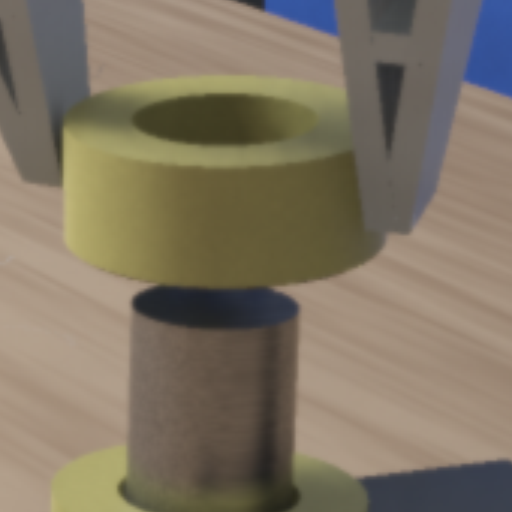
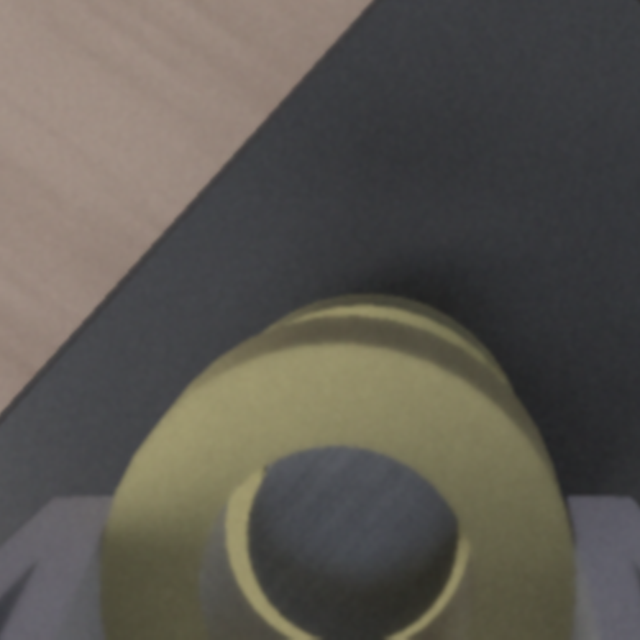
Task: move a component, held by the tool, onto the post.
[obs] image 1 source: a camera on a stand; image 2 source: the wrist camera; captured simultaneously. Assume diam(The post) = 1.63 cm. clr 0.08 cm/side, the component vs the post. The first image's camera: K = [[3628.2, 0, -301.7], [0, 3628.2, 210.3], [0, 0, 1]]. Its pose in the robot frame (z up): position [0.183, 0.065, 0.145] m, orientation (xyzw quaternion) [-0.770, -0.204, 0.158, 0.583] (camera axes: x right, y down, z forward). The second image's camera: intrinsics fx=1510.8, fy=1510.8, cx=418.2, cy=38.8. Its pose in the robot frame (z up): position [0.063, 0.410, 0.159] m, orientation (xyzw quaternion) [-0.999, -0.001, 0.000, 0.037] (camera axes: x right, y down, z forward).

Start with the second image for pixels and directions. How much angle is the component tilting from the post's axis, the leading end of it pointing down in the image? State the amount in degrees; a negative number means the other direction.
-3
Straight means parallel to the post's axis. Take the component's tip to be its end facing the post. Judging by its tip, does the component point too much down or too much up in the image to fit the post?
up
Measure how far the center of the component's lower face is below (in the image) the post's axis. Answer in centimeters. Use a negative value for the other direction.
-0.20
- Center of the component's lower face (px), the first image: (224, 238)
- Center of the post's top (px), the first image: (215, 304)
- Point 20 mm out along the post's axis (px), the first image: (222, 104)
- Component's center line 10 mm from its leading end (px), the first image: (224, 139)
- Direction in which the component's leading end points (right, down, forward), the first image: [0.04, 0.95, 0.30]
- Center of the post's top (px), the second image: (352, 535)
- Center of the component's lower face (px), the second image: (348, 528)
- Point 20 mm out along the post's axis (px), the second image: (338, 615)
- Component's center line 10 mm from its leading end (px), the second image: (339, 574)
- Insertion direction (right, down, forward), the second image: [0.00, 0.07, 1.00]
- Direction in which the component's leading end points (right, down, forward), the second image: [0.01, 0.02, 1.00]
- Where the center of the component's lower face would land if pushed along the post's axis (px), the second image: (352, 508)
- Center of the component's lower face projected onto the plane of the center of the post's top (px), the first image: (222, 299)
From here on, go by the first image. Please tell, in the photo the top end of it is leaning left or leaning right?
left
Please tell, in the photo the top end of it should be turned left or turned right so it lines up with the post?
right
